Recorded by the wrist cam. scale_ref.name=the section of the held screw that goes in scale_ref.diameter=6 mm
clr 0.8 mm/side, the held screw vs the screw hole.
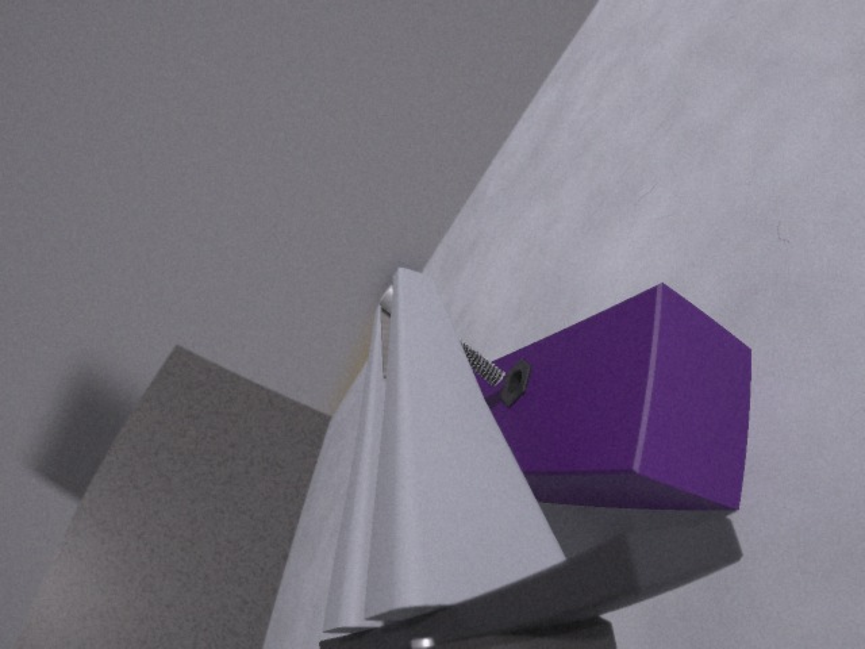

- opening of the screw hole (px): (514, 382)
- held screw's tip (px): (499, 380)
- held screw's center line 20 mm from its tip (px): (449, 340)
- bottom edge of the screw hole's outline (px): (508, 393)
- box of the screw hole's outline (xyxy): [507, 370, 521, 393]
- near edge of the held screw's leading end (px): (501, 380)
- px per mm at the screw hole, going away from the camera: 1.4
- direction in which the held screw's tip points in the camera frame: [0.79, 0.61, -0.04]
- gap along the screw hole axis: 3.7 mm
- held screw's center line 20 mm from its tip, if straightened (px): (443, 354)
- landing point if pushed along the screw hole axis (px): (509, 384)
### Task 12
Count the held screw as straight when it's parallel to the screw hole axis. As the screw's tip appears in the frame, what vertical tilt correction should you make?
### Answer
Tip tilted up
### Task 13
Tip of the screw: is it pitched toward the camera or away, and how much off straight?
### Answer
Toward, 14°
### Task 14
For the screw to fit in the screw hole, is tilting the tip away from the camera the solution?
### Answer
Yes
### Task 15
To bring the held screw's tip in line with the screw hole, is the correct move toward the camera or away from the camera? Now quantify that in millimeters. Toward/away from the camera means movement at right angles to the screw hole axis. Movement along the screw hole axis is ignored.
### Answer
2.1 mm toward
